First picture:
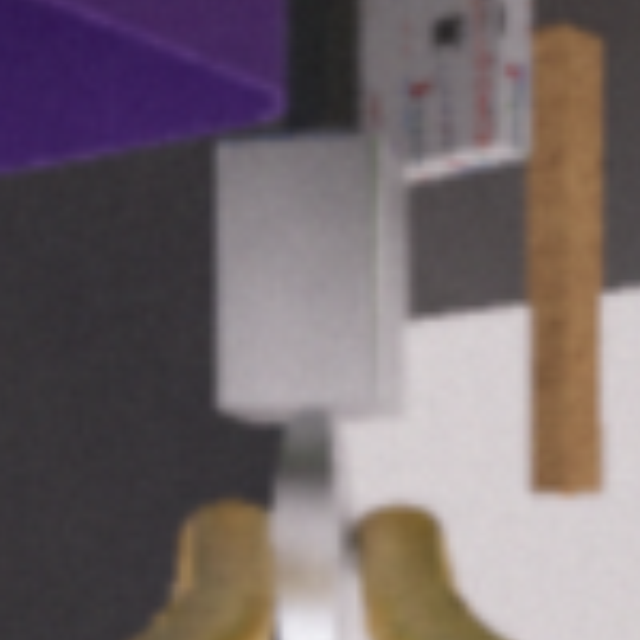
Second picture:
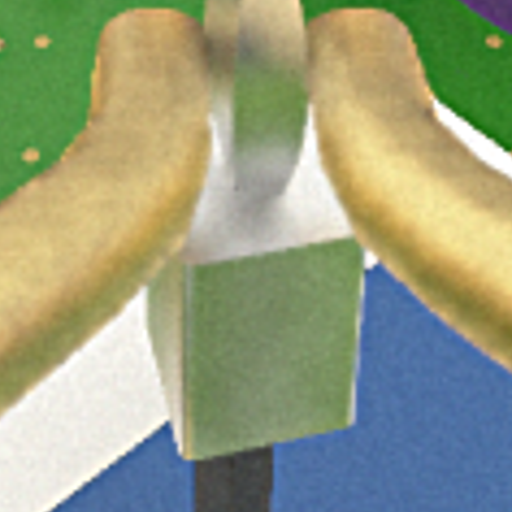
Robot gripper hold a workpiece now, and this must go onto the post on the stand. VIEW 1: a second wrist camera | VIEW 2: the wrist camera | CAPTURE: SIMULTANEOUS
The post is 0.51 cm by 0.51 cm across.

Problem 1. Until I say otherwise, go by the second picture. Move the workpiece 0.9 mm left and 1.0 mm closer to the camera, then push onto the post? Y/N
No. That move goes the wrong way. Roll the workpiece 27° counterclockwise, as seen from its rear end. Move the workpiece 0.9 mm left and 1.0 mm farther from the camera. Then guide it straight on.
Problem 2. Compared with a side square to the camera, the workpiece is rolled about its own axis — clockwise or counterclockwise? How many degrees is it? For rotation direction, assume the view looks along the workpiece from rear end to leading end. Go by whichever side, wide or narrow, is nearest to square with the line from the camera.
Counterclockwise, 17°
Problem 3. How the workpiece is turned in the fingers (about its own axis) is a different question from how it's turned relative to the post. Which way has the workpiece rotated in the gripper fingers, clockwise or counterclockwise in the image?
Counterclockwise
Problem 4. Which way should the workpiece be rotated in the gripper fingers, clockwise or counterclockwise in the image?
Clockwise
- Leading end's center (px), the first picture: x=314, y=156
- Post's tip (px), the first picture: x=324, y=136
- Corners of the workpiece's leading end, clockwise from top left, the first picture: x=214, y=140, x=380, y=130, x=408, y=171, x=255, y=179
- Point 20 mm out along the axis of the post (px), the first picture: x=324, y=366
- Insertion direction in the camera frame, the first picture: [0.00, -1.00, 0.04]
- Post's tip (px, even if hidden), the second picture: x=235, y=376
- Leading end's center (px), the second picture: x=246, y=371
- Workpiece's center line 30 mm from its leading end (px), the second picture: x=254, y=98
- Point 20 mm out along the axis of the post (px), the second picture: x=239, y=204
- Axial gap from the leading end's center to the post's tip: 2.0 mm
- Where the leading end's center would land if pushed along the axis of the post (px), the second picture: x=246, y=387
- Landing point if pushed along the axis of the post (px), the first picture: x=314, y=133
